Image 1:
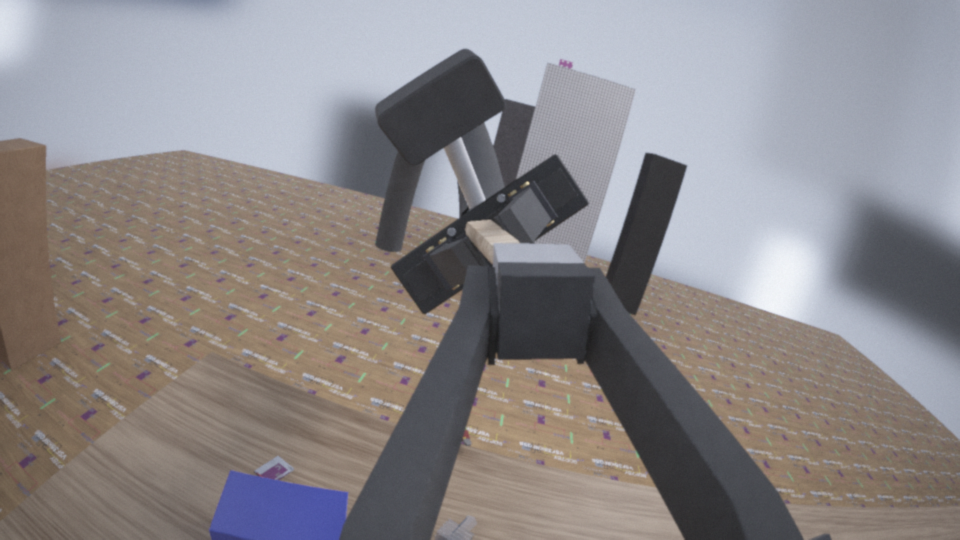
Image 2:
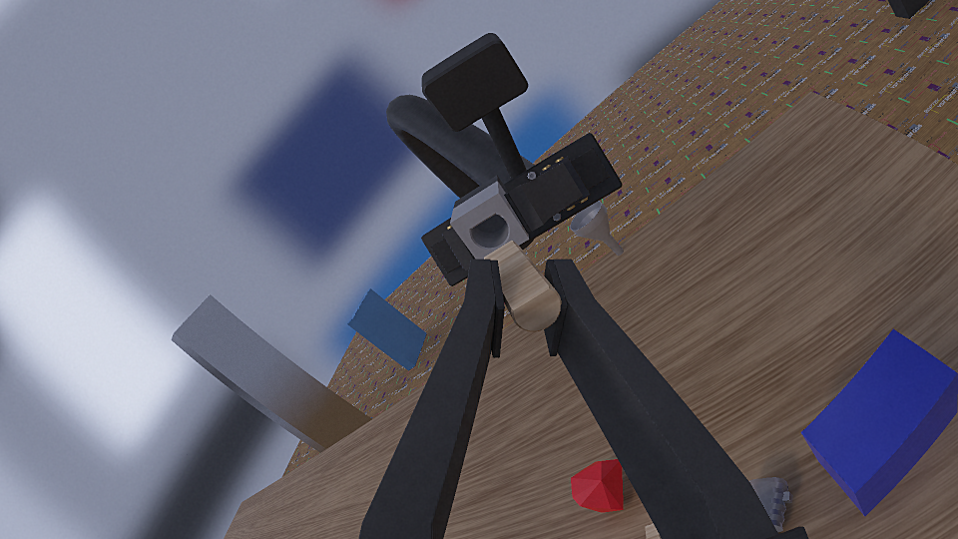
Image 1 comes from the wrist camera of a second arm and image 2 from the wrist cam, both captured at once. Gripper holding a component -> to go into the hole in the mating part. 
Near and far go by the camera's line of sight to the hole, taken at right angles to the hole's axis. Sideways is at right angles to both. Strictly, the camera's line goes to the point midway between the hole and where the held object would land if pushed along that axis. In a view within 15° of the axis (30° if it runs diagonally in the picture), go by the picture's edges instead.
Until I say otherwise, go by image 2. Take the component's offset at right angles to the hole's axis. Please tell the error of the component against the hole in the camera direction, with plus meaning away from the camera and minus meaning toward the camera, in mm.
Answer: -2 mm
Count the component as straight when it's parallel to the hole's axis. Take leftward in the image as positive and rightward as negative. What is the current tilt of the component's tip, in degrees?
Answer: 10.5°
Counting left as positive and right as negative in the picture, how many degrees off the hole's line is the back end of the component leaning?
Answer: -10.5°
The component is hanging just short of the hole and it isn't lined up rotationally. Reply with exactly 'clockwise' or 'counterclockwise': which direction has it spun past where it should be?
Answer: clockwise
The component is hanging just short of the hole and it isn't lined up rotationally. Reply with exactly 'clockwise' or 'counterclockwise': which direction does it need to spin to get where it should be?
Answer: counterclockwise
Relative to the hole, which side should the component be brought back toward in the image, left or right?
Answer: Left
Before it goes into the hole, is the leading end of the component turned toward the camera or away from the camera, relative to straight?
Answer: away
